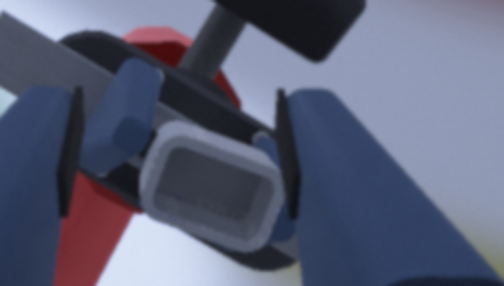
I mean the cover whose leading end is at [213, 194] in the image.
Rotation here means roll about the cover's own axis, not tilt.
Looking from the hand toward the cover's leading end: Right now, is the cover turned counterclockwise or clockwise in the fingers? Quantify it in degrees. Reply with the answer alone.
Clockwise, 10 degrees
